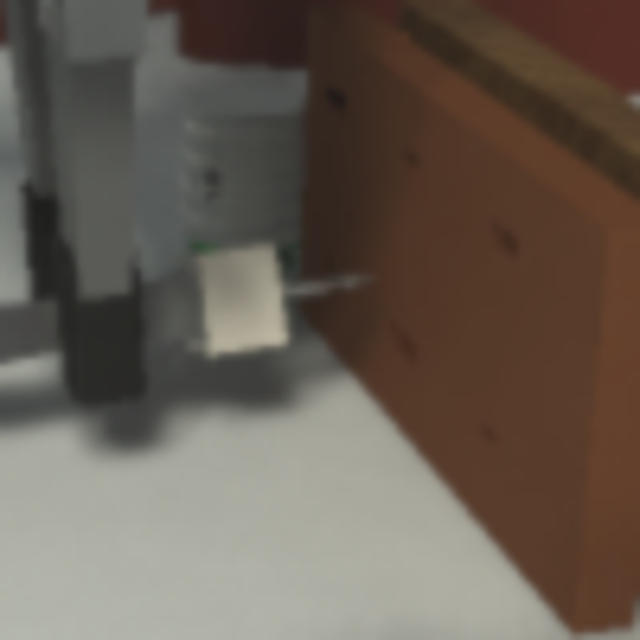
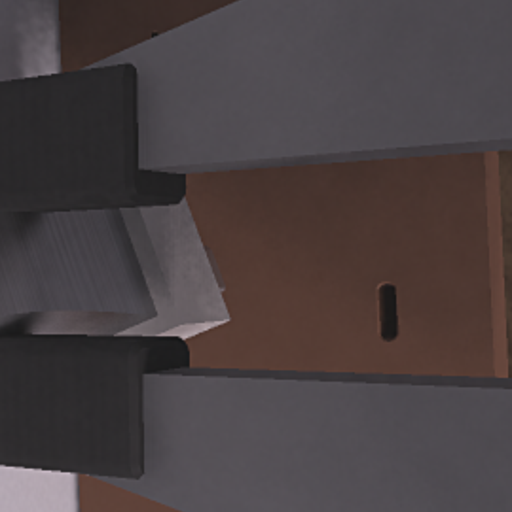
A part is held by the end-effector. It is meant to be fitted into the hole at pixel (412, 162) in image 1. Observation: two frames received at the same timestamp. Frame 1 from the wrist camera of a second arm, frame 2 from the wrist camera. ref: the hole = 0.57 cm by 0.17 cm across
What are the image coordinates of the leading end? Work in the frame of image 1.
[368, 279]

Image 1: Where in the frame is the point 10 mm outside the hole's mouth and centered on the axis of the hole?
[336, 166]

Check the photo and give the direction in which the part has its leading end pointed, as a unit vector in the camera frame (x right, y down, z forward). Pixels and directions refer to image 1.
[0.96, -0.16, 0.23]

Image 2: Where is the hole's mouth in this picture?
[387, 311]

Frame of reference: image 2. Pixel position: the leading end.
[214, 269]

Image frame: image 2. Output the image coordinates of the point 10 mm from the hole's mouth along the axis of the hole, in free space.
[360, 314]

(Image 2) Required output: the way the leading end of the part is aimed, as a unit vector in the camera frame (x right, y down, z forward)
[0.60, -0.02, 0.80]

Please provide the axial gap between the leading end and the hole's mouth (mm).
3.3

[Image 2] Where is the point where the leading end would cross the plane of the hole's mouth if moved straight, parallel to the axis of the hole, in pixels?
[225, 269]

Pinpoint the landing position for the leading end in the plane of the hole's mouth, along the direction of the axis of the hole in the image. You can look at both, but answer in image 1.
[392, 277]

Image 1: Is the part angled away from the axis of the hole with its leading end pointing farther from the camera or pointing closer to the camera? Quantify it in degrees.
1 degree closer

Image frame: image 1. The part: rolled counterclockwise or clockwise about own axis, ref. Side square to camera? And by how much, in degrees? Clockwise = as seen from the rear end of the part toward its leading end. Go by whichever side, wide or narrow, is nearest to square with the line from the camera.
Can't tell exactly from this view: somewhere between 40 degrees clockwise and 34 degrees counterclockwise. I'd look again from closer, or from another side.

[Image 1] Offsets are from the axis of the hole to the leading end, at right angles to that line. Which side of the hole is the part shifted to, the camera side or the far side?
The far side, 10.4 mm.

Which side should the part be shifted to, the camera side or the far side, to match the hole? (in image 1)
The camera side, 10.4 mm.

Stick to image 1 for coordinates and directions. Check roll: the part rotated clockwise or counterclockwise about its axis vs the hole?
Counterclockwise

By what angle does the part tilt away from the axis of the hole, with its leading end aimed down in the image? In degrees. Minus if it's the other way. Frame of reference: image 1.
-4

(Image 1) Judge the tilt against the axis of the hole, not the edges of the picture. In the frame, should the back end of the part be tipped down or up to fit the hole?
up

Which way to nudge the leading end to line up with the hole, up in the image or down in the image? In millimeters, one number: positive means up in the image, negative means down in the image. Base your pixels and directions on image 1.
14.5

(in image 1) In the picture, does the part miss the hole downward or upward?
It misses downward in the picture.

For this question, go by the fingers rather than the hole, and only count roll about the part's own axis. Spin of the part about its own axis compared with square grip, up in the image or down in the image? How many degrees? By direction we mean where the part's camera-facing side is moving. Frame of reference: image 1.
21 degrees up

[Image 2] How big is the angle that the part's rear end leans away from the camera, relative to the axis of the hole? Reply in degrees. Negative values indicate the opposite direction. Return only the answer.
4
